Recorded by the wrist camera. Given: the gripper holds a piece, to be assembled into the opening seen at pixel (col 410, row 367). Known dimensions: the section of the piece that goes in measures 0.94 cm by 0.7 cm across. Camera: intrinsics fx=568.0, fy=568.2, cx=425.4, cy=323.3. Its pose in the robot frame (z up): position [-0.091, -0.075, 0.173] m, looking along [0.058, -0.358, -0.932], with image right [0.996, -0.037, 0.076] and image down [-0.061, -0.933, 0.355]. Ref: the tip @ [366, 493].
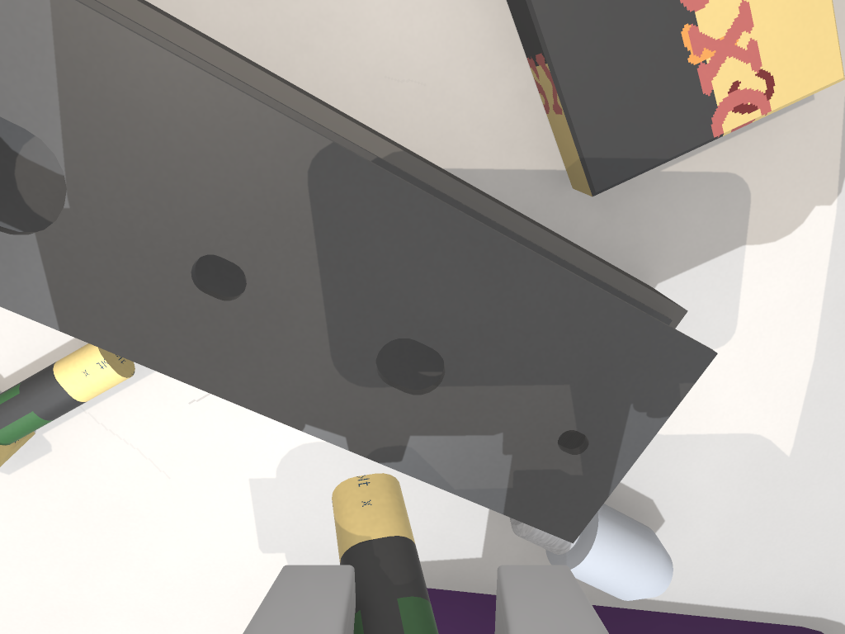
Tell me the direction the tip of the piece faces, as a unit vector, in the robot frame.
[-0.15, 0.20, -0.97]
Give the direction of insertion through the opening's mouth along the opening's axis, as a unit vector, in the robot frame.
[0.00, 0.00, -1.00]
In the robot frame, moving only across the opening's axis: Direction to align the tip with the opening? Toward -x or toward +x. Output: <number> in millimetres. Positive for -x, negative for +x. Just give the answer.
-7
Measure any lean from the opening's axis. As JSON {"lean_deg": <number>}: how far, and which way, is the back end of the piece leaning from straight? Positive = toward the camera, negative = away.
{"lean_deg": -11.7}
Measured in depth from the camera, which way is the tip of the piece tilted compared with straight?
Toward the camera
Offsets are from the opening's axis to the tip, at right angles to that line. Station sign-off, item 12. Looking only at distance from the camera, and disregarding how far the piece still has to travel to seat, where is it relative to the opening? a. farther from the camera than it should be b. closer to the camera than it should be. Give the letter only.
a
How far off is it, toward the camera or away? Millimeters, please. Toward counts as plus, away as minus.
-13 mm
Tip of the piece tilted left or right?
Left
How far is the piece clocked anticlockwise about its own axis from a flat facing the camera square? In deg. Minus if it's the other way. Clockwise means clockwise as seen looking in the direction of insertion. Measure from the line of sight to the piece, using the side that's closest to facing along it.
-6.2
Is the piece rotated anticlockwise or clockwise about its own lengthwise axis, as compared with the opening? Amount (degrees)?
Anticlockwise, 28.6°
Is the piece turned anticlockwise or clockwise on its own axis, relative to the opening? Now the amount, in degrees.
Anticlockwise, 28.6°
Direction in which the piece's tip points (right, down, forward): [-0.23, -0.52, 0.82]
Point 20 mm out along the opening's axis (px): [419, 439]
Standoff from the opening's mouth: 13 mm
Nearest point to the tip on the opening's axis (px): [415, 409]
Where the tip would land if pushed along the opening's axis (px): [368, 441]
